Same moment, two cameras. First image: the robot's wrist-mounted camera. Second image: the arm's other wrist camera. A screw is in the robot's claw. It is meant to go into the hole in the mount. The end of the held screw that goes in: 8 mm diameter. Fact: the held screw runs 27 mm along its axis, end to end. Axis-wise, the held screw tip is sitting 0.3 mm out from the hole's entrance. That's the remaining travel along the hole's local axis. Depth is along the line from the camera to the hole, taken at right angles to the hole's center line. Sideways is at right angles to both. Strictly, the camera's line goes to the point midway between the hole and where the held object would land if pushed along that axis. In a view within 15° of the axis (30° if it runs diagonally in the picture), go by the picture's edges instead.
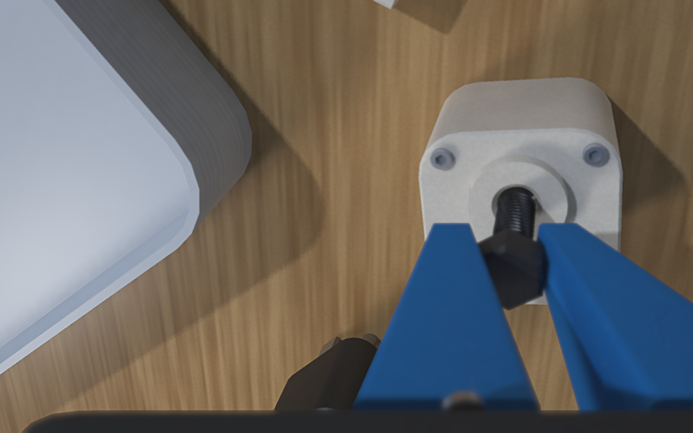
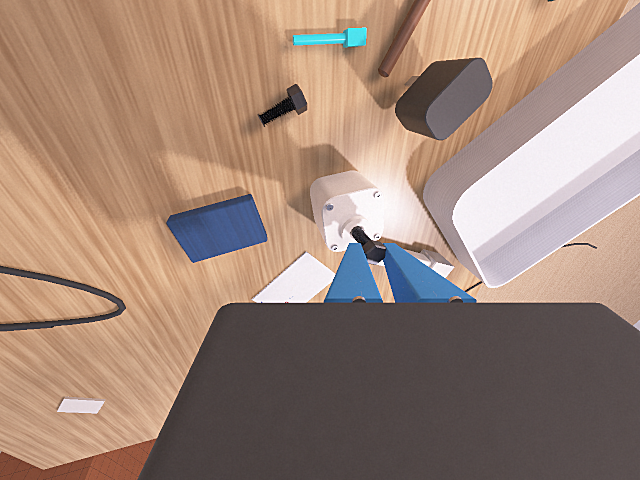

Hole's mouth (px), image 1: (516, 206)
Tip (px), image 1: (516, 206)
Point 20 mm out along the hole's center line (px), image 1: (511, 254)
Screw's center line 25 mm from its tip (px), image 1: (507, 273)
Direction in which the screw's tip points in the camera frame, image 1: [0.26, -0.49, 0.83]
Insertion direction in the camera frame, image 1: [0.25, -0.45, 0.86]
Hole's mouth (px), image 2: (357, 232)
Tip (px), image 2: (357, 232)
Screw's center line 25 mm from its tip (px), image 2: (374, 253)
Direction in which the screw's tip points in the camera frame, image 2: [-0.26, -0.50, 0.83]
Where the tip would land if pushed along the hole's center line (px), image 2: (357, 232)
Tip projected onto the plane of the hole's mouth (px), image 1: (516, 206)

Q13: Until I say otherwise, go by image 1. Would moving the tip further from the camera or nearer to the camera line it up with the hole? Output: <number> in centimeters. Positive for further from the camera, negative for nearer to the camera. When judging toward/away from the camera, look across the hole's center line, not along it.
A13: 0.01

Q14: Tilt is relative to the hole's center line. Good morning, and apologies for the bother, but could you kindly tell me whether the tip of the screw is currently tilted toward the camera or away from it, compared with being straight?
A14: Toward
